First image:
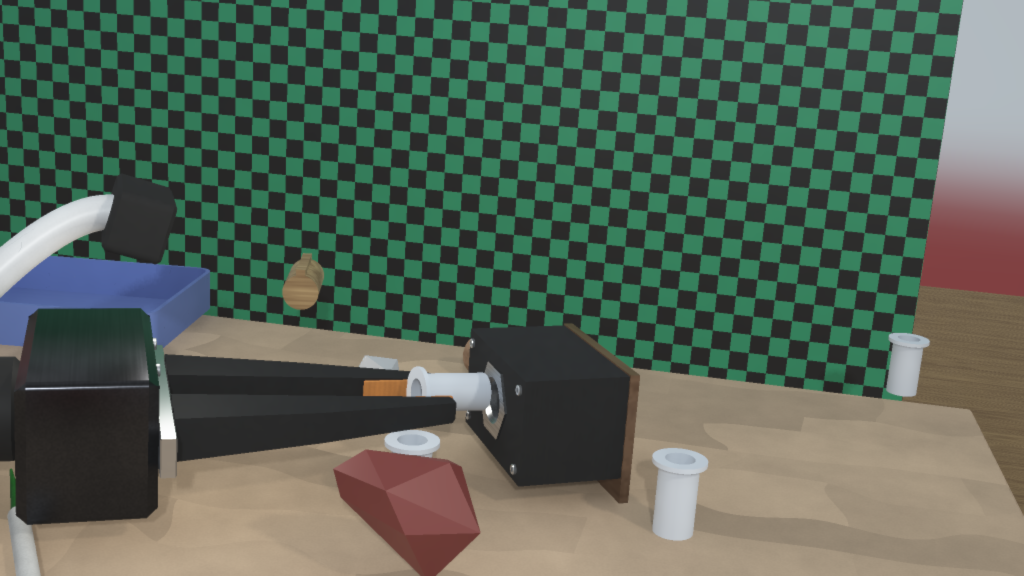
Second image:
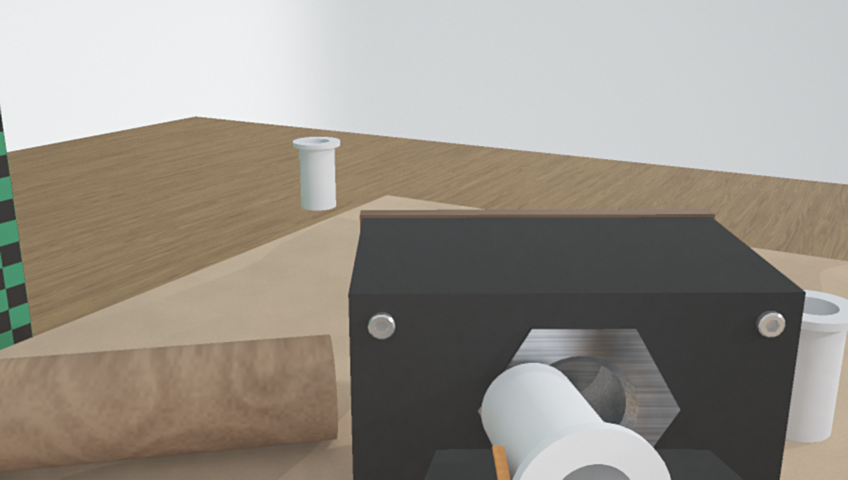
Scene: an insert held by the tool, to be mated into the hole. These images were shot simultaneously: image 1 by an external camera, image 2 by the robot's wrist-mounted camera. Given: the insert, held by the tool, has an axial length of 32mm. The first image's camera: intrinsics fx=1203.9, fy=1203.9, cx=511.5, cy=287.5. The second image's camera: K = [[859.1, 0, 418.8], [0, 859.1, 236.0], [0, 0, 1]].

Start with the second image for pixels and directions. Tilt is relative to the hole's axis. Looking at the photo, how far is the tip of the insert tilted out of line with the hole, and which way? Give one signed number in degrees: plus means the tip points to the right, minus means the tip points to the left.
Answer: -9°

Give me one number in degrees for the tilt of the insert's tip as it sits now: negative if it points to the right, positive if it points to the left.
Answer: +9°

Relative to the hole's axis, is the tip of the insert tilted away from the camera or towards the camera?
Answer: away

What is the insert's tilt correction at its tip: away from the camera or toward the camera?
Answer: The tip needs 2° toward the camera.

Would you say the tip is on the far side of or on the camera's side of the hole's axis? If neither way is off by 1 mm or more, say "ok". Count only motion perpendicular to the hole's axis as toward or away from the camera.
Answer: camera's side
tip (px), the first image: (482, 391)
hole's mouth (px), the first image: (491, 400)
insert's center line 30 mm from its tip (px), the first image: (420, 392)
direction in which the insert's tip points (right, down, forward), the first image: [0.89, 0.02, 0.46]
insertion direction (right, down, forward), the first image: [0.94, -0.02, 0.33]
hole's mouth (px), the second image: (579, 410)
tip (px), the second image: (529, 409)
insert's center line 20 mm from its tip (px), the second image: (565, 464)
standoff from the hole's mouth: 1.4 mm
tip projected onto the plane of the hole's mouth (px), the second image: (528, 405)
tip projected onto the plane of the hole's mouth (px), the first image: (485, 391)

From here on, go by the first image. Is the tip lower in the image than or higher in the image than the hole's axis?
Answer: higher

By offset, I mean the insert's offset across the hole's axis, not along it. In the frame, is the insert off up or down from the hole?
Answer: up
